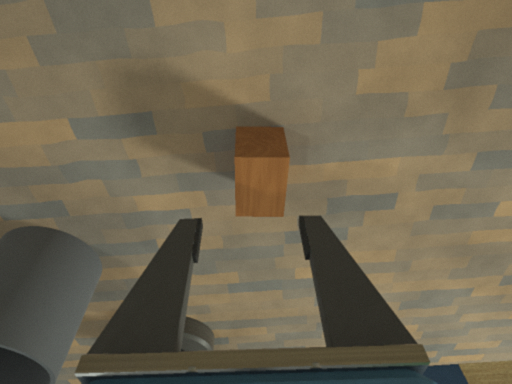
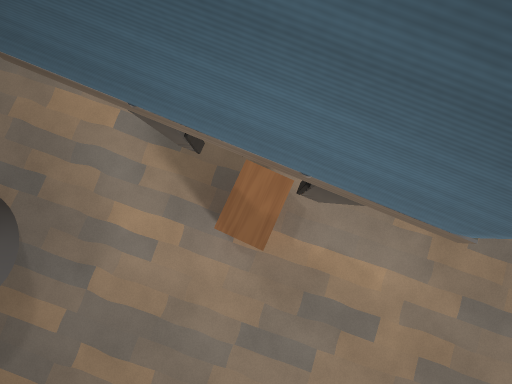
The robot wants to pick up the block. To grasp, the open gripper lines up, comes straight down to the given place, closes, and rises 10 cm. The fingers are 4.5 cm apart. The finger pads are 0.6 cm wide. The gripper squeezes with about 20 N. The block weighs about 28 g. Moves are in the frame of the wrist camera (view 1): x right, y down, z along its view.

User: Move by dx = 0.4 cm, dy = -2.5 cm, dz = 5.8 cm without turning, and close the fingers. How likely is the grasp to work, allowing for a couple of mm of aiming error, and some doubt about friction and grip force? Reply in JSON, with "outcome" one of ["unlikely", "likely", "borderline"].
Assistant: {"outcome": "likely"}

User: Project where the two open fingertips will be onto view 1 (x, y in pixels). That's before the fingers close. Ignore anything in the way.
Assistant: (222, 174) and (292, 172)

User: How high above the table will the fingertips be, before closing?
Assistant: 1.3 cm
